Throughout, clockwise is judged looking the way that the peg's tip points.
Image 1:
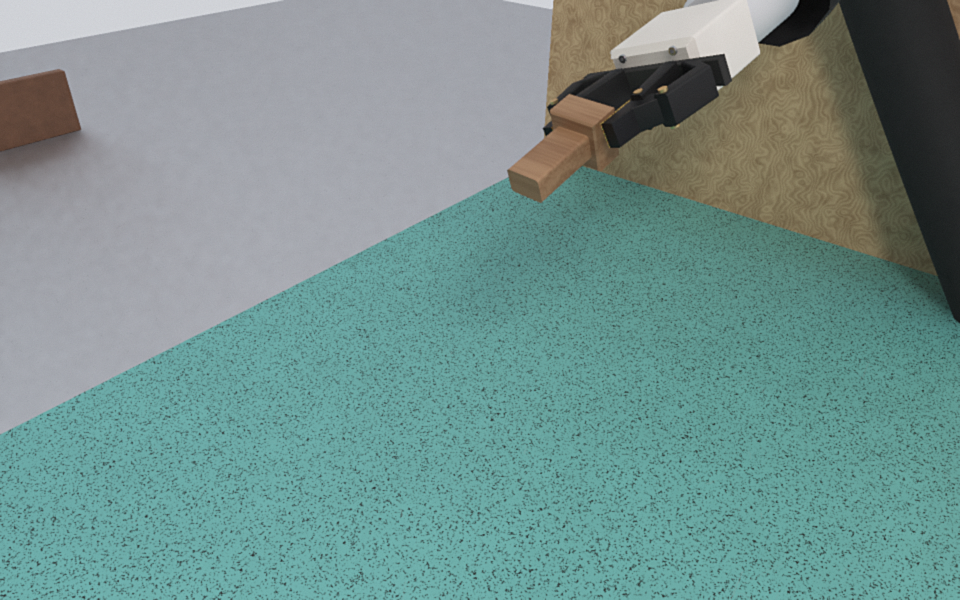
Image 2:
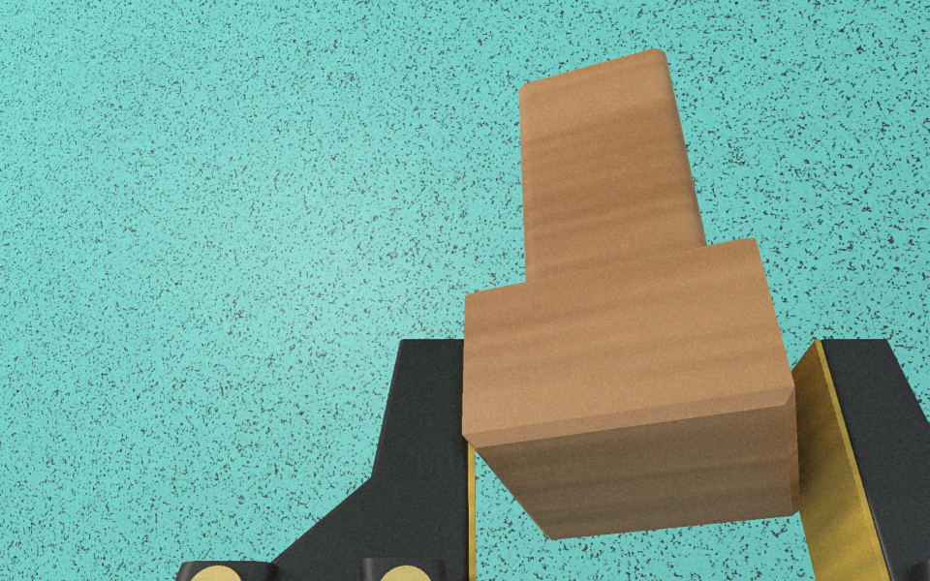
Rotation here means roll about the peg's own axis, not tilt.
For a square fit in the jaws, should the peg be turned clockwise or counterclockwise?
Clockwise
